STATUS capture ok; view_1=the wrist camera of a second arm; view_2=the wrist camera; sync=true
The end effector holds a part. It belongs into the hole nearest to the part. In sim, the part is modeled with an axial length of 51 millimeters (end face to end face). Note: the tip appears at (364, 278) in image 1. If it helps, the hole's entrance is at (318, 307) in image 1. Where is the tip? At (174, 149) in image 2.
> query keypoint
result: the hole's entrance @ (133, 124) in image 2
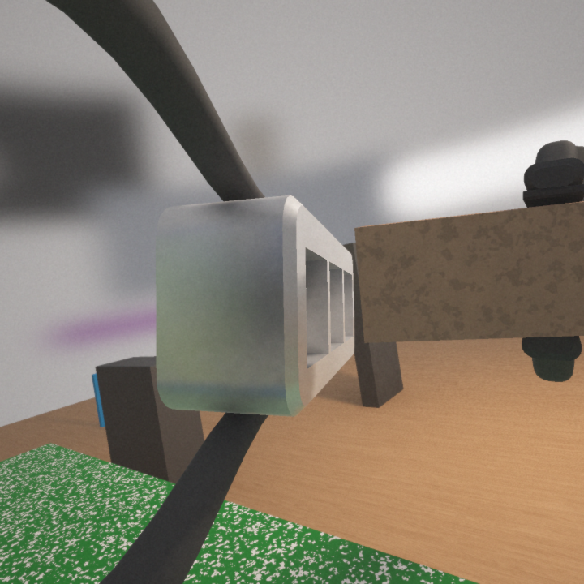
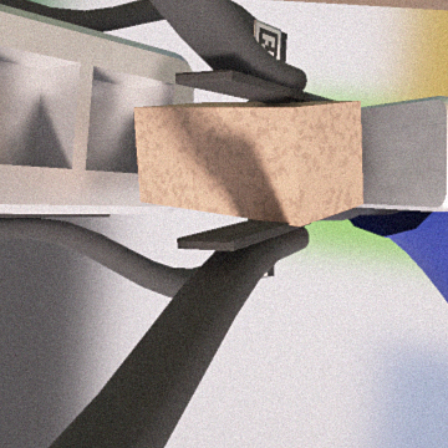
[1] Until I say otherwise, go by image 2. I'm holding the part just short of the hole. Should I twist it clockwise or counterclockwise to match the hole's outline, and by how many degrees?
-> Clockwise, 11.7 degrees.

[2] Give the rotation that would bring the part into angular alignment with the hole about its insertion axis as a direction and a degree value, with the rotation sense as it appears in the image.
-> clockwise 11.7 deg

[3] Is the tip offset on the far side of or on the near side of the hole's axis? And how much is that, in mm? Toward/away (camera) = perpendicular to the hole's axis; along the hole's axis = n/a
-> far side, 4 mm

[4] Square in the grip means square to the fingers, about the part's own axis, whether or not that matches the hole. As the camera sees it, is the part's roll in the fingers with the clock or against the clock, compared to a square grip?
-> against the clock

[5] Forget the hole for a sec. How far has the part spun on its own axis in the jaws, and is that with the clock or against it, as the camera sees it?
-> 6.9 degrees against the clock

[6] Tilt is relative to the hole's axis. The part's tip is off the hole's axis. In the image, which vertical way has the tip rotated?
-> Up
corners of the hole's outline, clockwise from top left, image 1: (305, 247), (327, 260), (328, 353), (307, 368)
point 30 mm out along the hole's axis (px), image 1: (445, 305)
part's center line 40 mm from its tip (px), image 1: (561, 263)
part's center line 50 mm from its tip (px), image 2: (328, 159)
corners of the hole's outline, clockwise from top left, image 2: (93, 66), (174, 84), (168, 175), (85, 170)
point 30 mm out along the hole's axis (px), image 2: (209, 120)
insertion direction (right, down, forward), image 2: [-0.79, 0.00, 0.62]
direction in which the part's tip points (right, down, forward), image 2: [-0.79, -0.04, 0.61]
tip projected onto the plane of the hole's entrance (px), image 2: (145, 149)
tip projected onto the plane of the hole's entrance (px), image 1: (314, 280)

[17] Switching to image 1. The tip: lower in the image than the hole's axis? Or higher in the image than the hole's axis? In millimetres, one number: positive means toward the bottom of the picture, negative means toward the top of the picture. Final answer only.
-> -7
